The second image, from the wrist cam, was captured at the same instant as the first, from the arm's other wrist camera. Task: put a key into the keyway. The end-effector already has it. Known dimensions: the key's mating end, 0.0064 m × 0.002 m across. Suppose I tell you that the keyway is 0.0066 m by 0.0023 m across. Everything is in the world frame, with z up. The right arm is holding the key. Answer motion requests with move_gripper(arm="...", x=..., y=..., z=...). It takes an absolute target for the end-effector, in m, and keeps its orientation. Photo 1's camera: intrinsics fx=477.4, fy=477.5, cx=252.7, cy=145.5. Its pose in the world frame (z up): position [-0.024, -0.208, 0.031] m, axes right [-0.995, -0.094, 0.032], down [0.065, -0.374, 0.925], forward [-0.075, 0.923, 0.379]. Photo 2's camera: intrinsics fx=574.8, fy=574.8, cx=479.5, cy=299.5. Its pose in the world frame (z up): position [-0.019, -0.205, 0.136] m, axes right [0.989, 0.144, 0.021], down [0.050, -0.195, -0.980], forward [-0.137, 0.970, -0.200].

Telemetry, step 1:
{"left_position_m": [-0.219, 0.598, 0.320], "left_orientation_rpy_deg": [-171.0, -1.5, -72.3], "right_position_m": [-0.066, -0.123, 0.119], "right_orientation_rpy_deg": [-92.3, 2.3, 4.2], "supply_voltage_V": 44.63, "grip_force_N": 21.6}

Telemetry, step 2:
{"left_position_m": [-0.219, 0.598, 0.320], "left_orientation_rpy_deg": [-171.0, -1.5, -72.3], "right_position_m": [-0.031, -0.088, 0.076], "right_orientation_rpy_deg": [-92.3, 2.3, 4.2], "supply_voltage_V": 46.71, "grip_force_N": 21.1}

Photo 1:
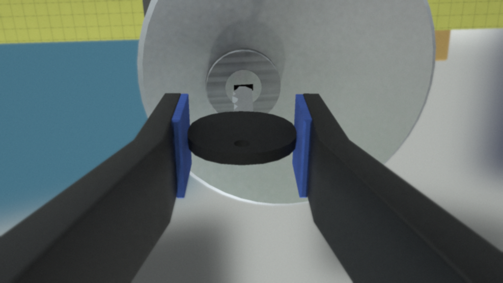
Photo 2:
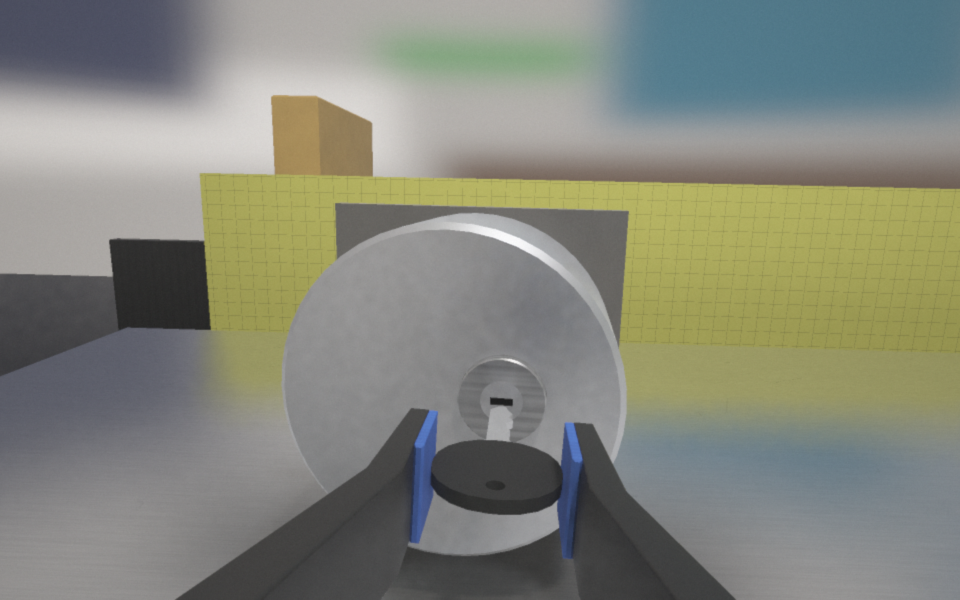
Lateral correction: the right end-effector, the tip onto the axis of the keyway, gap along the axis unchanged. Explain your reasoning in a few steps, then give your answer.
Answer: Now at [-0.031, -0.088, 0.076]
Move by [-0.001, 0.000, 0.001]
x: -0.031 - 0.001 = -0.032
y: -0.088 + 0.000 = -0.088
z: 0.076 + 0.001 = 0.077
Final answer: move_gripper(arm="right", x=-0.032, y=-0.088, z=0.077)
